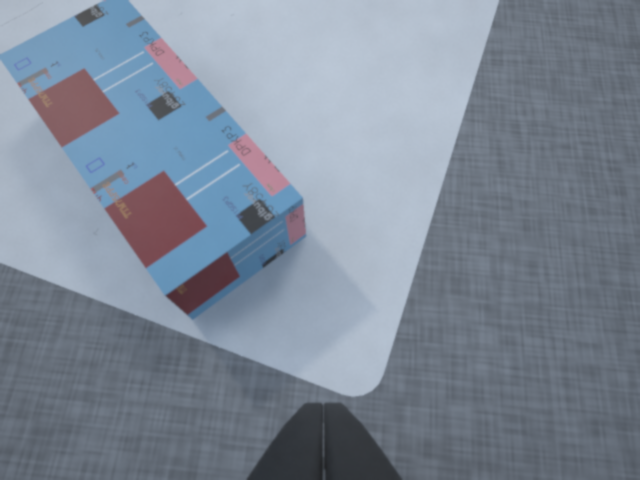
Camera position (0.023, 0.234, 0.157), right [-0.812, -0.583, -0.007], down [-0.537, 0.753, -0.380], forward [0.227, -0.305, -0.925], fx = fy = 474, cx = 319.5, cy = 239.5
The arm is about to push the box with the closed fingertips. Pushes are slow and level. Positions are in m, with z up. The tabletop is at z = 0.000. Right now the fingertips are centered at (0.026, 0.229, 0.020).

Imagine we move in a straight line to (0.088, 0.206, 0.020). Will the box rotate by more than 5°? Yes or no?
No

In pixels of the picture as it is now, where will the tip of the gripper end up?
(206, 227)

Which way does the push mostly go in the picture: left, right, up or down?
up
